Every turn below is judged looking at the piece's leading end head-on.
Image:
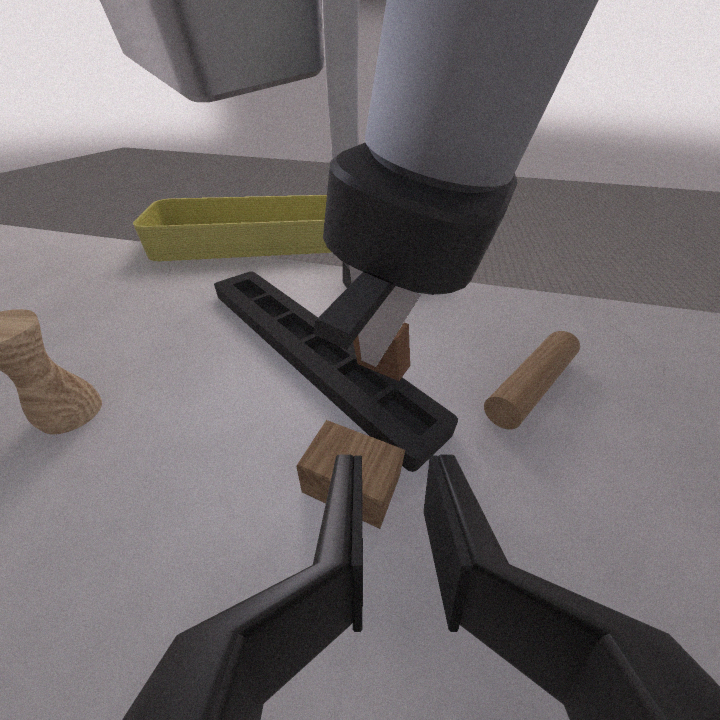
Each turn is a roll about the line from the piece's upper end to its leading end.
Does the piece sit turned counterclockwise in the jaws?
Yes
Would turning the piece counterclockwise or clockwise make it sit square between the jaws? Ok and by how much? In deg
Clockwise, 10°
